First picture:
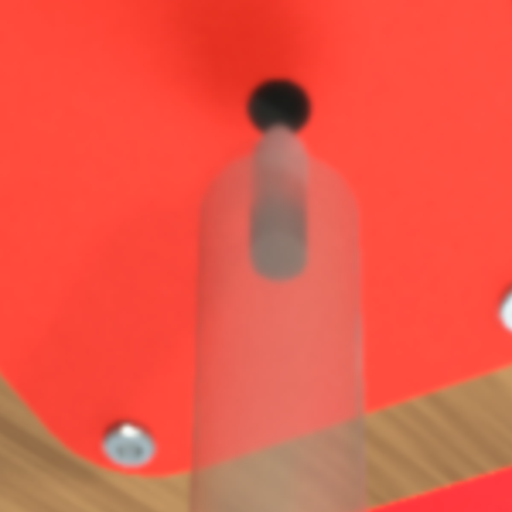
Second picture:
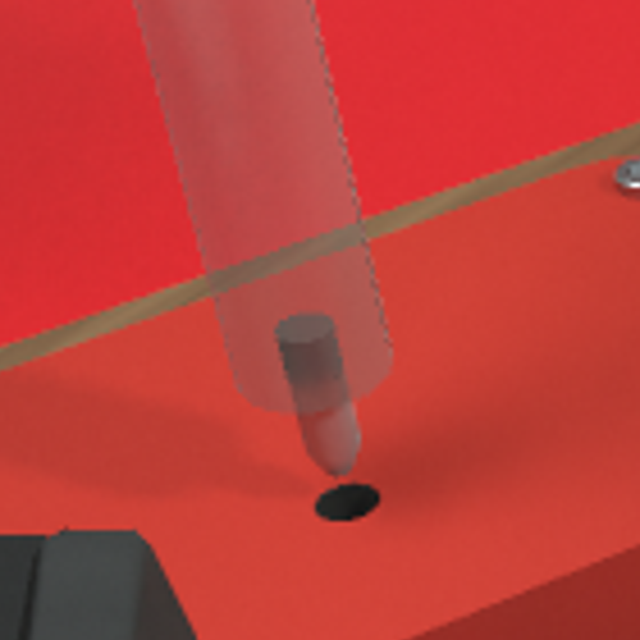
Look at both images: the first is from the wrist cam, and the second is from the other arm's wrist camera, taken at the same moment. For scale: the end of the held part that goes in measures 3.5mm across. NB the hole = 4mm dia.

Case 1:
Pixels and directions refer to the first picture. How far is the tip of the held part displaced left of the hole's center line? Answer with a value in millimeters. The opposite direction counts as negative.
0.0
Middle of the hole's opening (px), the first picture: (279, 108)
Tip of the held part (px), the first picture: (279, 136)
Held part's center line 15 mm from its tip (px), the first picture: (278, 316)
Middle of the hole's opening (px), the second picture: (347, 502)
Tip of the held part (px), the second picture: (339, 469)
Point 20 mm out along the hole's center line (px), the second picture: (278, 223)
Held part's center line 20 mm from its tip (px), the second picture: (269, 185)
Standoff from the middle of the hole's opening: 2.5 mm
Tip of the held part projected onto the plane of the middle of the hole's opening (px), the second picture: (347, 502)
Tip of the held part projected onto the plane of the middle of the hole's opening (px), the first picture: (279, 108)
